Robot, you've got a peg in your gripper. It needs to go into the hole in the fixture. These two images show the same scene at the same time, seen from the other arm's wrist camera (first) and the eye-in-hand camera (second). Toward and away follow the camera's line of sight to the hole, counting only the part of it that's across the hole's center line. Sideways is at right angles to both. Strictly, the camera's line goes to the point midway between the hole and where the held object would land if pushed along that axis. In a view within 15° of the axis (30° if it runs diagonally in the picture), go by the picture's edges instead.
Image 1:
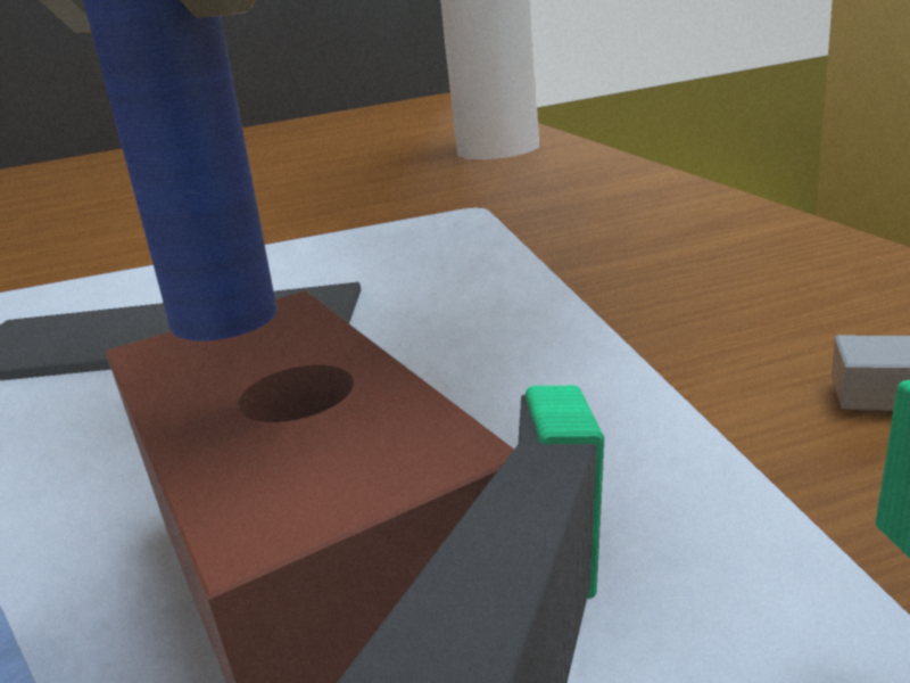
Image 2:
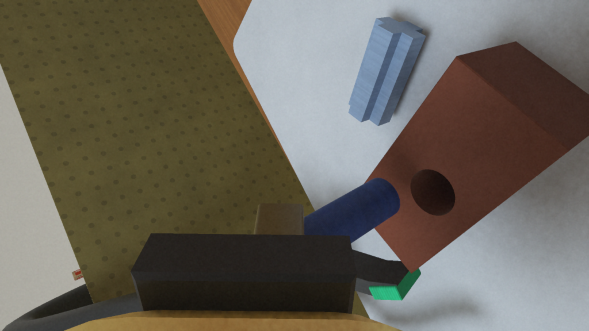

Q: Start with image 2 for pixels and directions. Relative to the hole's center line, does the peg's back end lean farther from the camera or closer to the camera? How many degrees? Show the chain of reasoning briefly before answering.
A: If it were straight, the peg would be seen about 46° from end-on
It's seen about 49° from end-on
Its back end leans 49 - 46 = 3° farther from the camera, so its tip points closer to the camera
=> 3° farther
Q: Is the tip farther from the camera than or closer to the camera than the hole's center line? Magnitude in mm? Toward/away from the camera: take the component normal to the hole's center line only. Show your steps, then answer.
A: Image 2: tip at (383, 196), hole at (431, 192)
Image 1: tip at (224, 316), hole at (296, 391)
Let g be the gap along the axis, d the offset away from image 2's camera, and s the offset downward in image 2
s ≈ -8.6 mm
In image 2 it looks 17.2 mm out along the axis: 0.64 g + 0.77 d + 0.03 s = 17.2
In image 1 it looks 14.7 mm out along the axis: 0.9 g - 0.44 d = 14.7
Solving: g = 19.5 mm, d = 6.5 mm
=> 6.5 mm farther
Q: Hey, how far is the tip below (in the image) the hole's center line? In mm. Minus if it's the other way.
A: -8.6
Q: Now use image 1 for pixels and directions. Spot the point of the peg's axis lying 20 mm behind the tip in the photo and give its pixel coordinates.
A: (197, 198)
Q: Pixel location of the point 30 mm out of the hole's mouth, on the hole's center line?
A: (259, 236)
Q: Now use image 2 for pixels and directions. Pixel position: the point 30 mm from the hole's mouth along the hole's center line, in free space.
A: (387, 218)
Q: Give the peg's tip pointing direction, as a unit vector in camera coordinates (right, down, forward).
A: [0.78, -0.35, 0.53]
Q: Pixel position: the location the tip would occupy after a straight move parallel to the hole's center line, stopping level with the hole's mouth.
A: (410, 181)
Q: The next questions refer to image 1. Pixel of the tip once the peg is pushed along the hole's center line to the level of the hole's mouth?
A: (251, 419)
